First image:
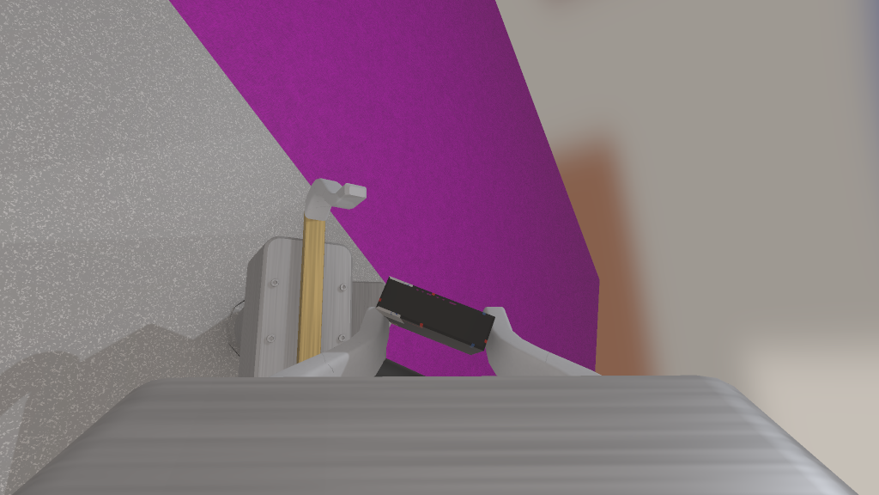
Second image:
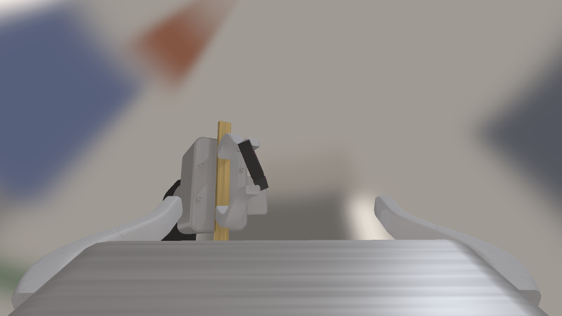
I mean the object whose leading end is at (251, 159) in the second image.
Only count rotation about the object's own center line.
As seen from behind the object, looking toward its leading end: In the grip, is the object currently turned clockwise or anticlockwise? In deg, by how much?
21° clockwise
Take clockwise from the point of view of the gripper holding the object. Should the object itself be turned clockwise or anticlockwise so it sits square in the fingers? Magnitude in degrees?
21° anticlockwise
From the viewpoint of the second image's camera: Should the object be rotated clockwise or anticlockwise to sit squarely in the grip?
Clockwise
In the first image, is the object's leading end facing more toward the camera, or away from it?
Away
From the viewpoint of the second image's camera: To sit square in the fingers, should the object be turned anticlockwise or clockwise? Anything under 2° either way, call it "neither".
Clockwise
